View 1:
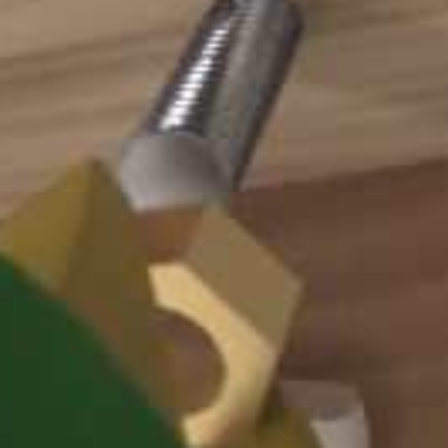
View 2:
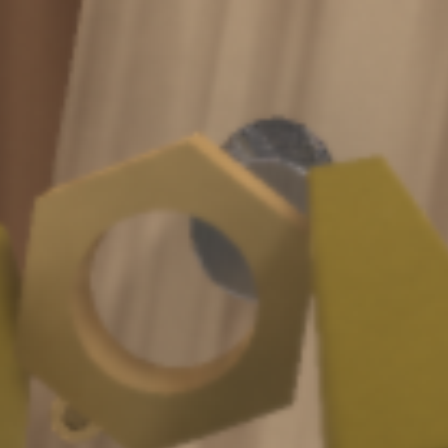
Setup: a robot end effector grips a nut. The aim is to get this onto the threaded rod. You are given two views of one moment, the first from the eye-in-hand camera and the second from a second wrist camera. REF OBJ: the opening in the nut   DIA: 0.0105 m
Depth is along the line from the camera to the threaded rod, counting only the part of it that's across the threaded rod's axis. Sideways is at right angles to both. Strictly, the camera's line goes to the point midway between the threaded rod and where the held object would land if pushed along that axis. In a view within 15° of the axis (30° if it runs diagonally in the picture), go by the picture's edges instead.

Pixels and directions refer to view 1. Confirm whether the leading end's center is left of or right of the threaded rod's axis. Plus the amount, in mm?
Right, 4.9 mm
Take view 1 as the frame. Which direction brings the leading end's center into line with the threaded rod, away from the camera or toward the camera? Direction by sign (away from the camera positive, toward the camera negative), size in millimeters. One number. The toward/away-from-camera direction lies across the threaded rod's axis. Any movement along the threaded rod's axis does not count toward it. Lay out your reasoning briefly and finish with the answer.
Leading end at (188, 294), threaded rod at (173, 183)
Gap along the axis ≈ 9.9 mm
Pushed straight on, it lands at (219, 227)
Its miss has a component of 19.0 px away from the camera
Scale that way ≈ 10.23 px/mm
Offset = 19.0 / 10.23 = 1.9 mm
So: -1.9
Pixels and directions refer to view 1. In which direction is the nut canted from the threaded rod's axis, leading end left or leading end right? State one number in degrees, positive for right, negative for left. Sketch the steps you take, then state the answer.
Leading end at (188, 294)
10 mm back along its center line: (150, 375)
If it were straight, that would be at (152, 372)
The difference has a component of 1.5 px left
At about 14.2 px/mm, that's 1.5 / 14.2 = 0.1 mm
Its rear end leans asin(0.1 / 10) = 1° that way, so its leading end points right
So: +1
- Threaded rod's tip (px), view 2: (263, 230)
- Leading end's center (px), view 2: (177, 282)
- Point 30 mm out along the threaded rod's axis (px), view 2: (246, 315)
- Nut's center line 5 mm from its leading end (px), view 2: (169, 294)
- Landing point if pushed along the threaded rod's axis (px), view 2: (188, 257)
